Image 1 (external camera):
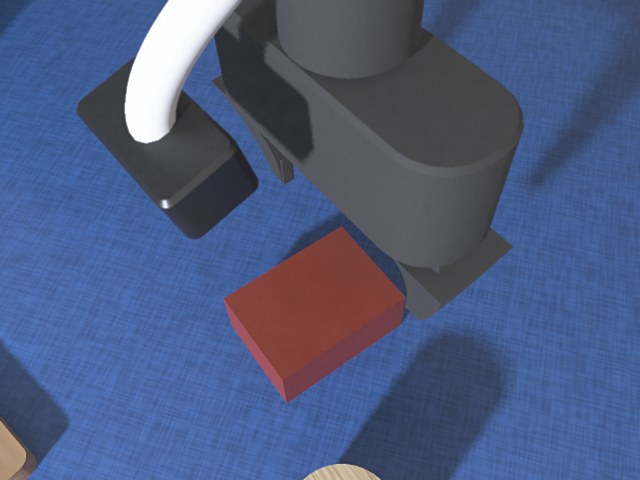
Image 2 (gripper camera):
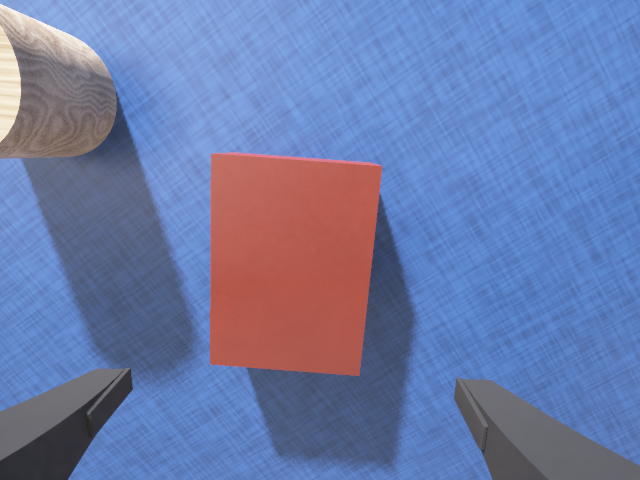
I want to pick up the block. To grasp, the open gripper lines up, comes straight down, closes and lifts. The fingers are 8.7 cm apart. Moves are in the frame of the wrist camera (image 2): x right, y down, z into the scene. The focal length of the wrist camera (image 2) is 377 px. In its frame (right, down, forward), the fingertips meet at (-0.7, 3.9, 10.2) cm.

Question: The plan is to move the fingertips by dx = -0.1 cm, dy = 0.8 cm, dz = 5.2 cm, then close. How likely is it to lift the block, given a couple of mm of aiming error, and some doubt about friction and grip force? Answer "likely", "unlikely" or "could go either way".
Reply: unlikely

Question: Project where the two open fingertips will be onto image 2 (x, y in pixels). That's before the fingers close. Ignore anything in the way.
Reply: (192, 350) and (405, 356)

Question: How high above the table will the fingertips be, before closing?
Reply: 0.8 cm

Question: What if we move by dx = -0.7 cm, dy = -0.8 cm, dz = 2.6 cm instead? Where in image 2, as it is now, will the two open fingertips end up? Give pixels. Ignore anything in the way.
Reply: (150, 327) and (406, 334)

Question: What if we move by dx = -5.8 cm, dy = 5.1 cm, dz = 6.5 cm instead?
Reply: (73, 439) and (269, 446)

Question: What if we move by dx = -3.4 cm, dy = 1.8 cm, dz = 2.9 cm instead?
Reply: (74, 399) and (324, 406)

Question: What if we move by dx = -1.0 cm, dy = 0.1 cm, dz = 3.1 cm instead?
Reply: (147, 350) and (394, 357)

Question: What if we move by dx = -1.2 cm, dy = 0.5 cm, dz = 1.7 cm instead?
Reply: (122, 372) and (396, 380)
